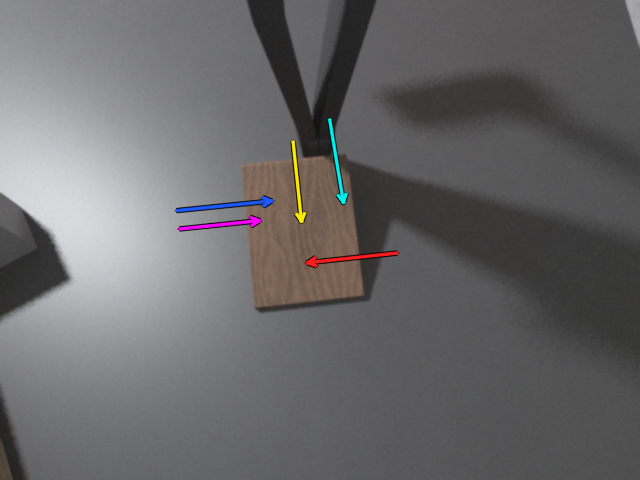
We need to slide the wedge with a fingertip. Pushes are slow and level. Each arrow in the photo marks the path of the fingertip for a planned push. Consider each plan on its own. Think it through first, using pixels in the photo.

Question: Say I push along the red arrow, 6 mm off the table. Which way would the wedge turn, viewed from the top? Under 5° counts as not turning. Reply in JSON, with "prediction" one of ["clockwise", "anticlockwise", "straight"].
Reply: Center of mass: (300, 218)
Path: (396, 253) to (307, 262)
Looking along the push, its line passes 23 mm left of the center of mass.
Pushing on the left turns it clockwise.
Answer: {"prediction": "clockwise"}

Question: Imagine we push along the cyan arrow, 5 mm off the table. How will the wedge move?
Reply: Center of mass: (300, 218)
Path: (329, 119) to (343, 202)
Looking along the push, its line passes 24 mm left of the center of mass.
Pushing on the left turns it clockwise.
Answer: It slides, and turns clockwise by about 30° (seen from above).
